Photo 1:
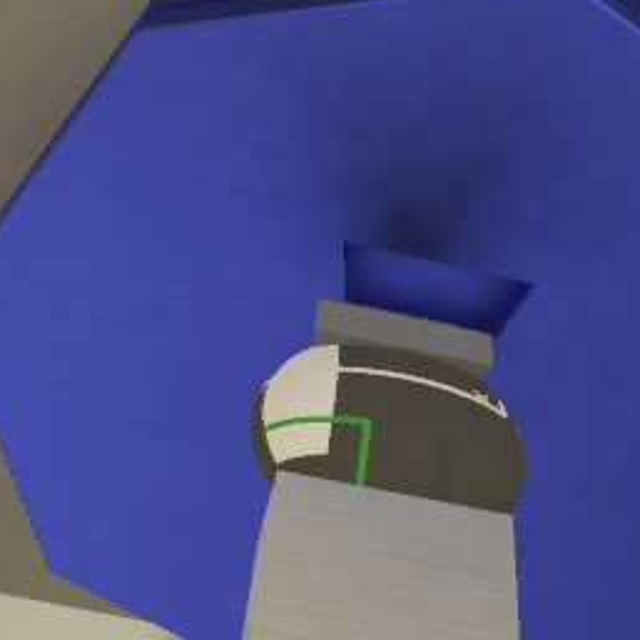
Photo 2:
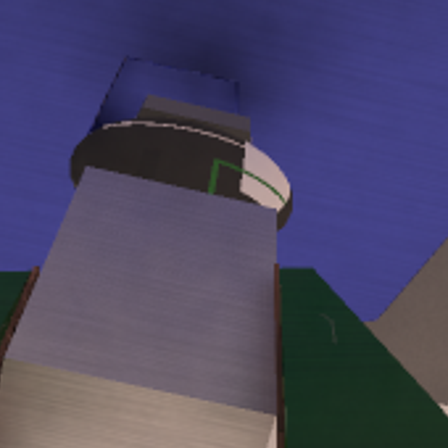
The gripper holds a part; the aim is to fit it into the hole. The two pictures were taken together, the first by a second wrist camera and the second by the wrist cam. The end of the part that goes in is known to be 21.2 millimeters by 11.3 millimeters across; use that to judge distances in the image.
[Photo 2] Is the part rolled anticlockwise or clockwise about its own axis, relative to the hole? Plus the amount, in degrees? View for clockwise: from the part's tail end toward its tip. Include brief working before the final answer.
Across its tip, its midline runs from [156, 122] to [230, 139]
Matched to the hole, that would run from [156, 122] to [230, 139]
So it's rolled about 0°
Answer: 0 degrees

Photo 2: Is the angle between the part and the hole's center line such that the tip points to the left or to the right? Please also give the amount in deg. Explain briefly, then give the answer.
Tip at [193, 130]
50 mm back along its center line: [156, 305]
If it were straight, that would be at [166, 302]
The difference has a component of 8.8 px to the left
At about 9.25 px/mm, that's 8.8 / 9.25 = 1.0 mm
Its tail end leans asin(1.0 / 50) = 1° that way, so its tip points to the right
Answer: Right, 1 degree

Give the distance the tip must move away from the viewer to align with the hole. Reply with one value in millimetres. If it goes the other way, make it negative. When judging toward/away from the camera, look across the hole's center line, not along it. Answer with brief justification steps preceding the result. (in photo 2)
Photo 2: tip at [193, 130], hole at [172, 110]
Photo 1: tip at [396, 333], hole at [427, 307]
Let g be the gap along the axis, d the offset away from photo 2's camera, and s the offset to the right in photo 2
s ≈ 3.8 mm
In photo 2 it looks 2.4 mm out along the axis: 0.36 g + 0.93 d - 0.03 s = 2.4
In photo 1 it looks 3.4 mm out along the axis: 0.62 g - 0.77 d - 0.13 s = 3.4
Solving: g = 6.5 mm, d = 0.2 mm
Answer: -0.2
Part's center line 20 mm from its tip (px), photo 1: [389, 452]
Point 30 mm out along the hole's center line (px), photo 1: [417, 485]
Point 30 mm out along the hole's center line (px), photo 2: [155, 190]
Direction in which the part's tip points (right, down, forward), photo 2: [0.02, -0.31, 0.95]
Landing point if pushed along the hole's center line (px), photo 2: [195, 115]
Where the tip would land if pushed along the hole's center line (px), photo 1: [398, 300]

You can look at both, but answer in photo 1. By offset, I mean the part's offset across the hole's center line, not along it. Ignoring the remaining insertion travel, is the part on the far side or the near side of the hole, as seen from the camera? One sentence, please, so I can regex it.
It is on the near side.

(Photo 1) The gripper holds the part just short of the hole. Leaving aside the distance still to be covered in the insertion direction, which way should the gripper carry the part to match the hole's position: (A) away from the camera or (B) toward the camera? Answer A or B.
A

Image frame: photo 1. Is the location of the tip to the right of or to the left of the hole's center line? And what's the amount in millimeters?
Left, 3.7 mm

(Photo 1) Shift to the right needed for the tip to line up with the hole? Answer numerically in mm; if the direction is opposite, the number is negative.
3.7
